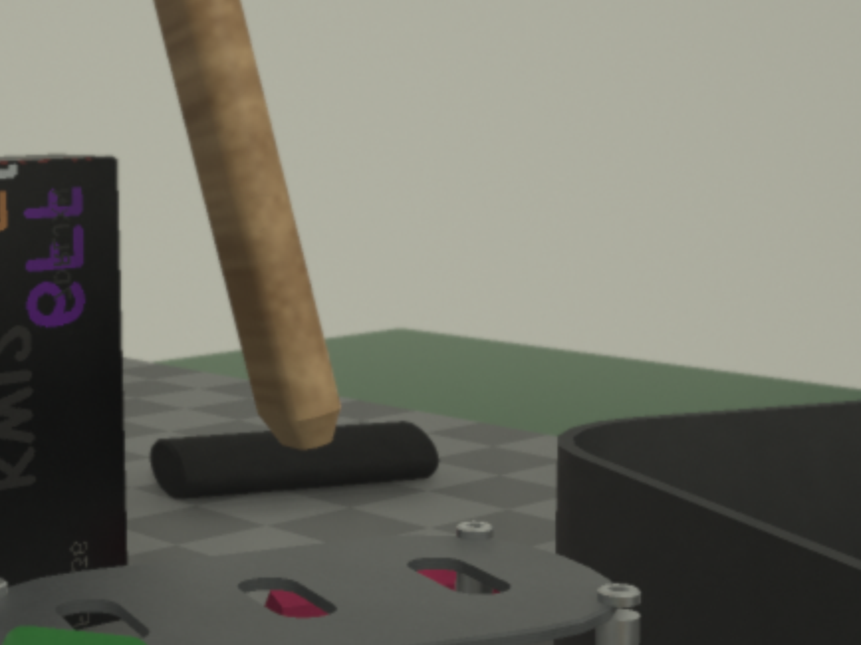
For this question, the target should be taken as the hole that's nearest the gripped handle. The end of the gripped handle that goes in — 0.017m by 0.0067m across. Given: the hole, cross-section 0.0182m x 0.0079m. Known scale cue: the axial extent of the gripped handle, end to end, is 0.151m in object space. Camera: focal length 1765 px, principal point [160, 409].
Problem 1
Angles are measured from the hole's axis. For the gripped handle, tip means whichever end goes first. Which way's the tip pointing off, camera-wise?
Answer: Toward the camera.
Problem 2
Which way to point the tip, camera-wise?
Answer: Away from the camera.
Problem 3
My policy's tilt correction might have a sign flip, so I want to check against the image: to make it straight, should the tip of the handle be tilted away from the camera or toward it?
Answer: The tip should be tilted away from the camera.
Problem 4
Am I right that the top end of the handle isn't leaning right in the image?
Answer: Yes
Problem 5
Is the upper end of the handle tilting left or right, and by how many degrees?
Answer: Left, 13 degrees
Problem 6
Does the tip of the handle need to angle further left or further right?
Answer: Further left
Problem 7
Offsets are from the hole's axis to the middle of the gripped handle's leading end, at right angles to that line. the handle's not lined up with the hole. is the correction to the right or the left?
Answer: to the left
